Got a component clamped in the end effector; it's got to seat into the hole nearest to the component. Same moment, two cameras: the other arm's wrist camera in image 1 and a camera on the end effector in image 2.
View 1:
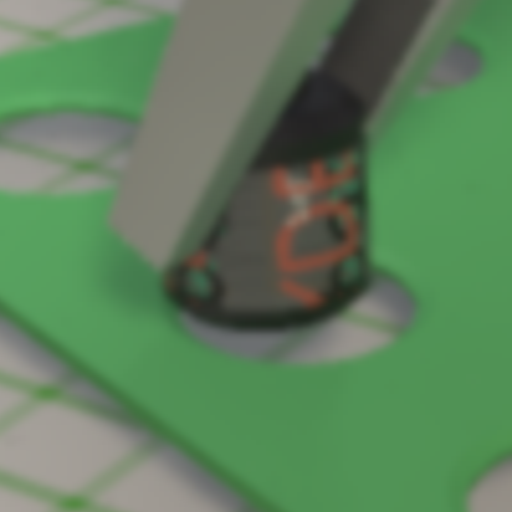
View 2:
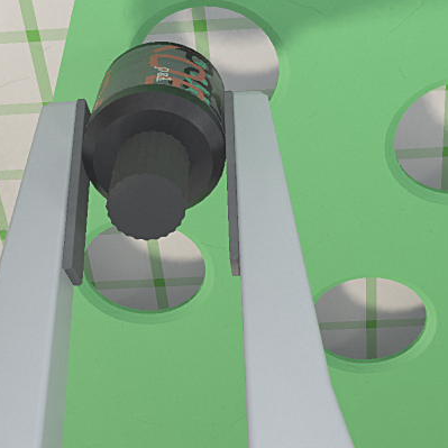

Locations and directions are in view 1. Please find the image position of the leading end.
[269, 298]
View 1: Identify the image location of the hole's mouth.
[299, 296]
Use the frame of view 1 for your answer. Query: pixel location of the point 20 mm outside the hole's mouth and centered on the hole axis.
[296, 134]
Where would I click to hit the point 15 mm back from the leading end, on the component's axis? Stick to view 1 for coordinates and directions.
[261, 168]
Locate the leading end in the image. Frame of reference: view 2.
[163, 94]
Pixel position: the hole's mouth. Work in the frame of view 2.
[208, 73]
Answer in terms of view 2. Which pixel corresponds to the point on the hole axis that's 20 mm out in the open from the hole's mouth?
[200, 134]
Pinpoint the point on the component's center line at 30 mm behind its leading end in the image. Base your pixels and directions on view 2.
[149, 185]
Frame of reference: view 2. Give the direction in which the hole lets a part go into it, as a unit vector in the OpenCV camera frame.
[0.01, -0.46, 0.89]
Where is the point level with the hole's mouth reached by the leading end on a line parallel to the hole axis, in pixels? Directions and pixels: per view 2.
[166, 83]
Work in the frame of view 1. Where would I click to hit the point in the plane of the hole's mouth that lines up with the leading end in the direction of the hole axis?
[270, 329]
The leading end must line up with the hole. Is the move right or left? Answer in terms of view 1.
Right
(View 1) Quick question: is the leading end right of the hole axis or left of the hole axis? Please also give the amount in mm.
Left, 3 mm
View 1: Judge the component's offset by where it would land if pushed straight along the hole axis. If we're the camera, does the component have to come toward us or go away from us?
away from us
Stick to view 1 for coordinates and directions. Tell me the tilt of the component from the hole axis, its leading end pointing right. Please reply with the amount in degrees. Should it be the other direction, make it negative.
2
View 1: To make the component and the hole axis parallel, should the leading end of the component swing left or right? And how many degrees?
Left, 2°
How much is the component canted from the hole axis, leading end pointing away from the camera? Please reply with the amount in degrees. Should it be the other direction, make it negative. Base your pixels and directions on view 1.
-5
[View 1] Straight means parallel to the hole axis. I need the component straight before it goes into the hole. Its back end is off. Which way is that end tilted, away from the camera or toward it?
Away from the camera.
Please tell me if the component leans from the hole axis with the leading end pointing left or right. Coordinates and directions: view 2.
Left
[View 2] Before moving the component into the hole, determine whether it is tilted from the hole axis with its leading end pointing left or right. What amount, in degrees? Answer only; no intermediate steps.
Left, 2°
